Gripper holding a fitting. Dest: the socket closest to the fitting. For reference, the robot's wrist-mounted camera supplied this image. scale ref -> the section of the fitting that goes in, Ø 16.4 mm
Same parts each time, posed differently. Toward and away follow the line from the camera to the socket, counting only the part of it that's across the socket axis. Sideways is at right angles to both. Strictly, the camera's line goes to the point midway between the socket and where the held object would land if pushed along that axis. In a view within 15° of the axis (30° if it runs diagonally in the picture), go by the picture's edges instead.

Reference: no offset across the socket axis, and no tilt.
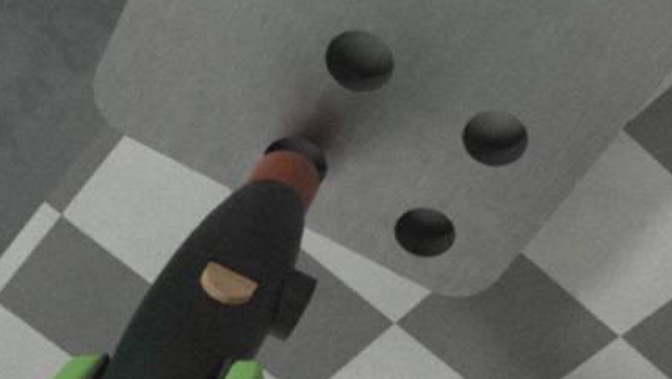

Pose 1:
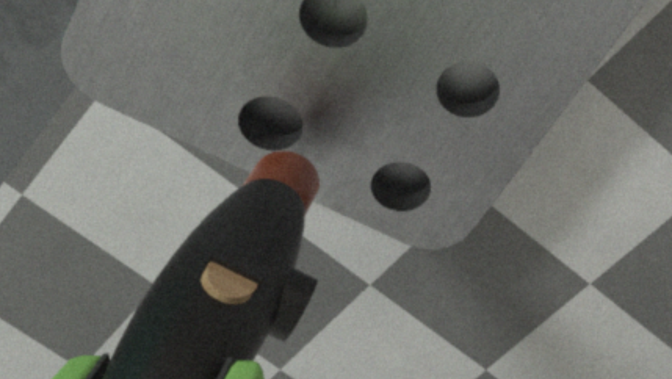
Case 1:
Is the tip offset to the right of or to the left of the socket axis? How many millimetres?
Right, 9.7 mm

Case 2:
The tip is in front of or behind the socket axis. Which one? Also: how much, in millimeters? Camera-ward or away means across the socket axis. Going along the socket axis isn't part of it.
Behind, 4.1 mm

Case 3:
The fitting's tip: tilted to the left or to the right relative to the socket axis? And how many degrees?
Right, 4.2°

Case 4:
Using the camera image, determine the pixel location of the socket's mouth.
(270, 124)

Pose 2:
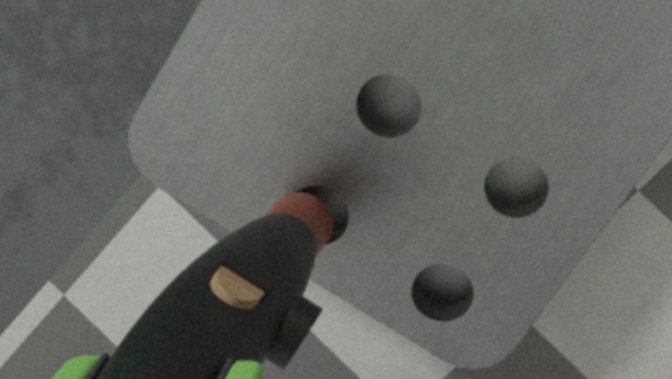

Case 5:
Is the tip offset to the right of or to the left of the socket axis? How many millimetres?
Left, 2.1 mm

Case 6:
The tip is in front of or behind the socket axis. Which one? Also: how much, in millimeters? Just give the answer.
Behind, 1.8 mm

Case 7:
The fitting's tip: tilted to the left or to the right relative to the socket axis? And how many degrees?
Right, 1.4°

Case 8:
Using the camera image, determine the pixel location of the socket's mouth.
(317, 215)
